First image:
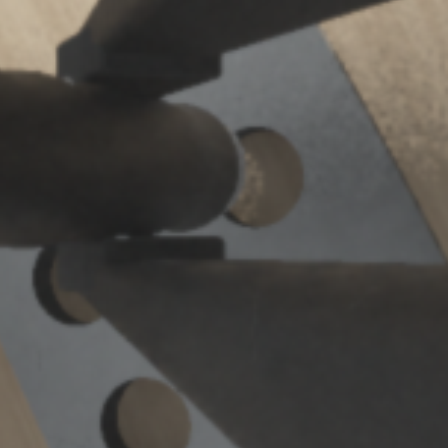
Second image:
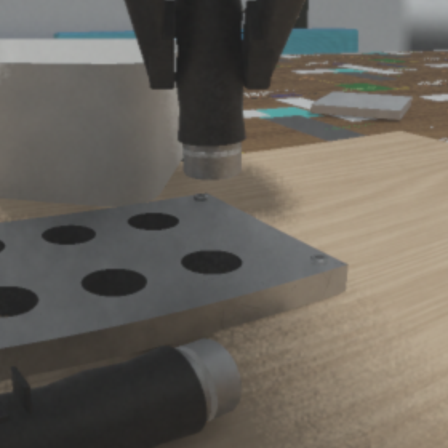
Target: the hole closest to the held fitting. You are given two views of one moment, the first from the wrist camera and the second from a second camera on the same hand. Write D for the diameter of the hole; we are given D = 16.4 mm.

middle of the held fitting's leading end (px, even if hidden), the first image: [196, 168]
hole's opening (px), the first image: [254, 177]
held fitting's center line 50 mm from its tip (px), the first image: [47, 160]
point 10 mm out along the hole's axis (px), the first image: [238, 173]
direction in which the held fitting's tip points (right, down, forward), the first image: [0.48, -0.02, 0.88]
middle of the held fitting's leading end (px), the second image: [212, 172]
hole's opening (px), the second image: [211, 261]
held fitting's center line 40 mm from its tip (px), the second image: [208, 16]
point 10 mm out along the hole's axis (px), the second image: [212, 226]
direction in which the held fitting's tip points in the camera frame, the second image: [0.04, 0.99, 0.12]
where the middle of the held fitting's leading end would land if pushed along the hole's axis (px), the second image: [211, 258]
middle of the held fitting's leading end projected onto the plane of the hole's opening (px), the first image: [242, 177]
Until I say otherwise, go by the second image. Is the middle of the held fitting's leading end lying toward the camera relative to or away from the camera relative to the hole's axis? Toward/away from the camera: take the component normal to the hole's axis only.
away
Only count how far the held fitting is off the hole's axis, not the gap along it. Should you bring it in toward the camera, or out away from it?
In toward the camera
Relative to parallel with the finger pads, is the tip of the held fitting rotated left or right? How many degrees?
right, 2 degrees
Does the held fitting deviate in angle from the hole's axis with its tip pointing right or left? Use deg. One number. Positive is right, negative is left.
2
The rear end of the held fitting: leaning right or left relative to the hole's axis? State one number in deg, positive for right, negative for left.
-2
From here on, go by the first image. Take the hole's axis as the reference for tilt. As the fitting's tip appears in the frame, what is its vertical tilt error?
Tip tilted up
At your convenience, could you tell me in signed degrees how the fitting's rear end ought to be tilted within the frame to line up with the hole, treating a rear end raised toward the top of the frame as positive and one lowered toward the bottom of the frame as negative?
+2°
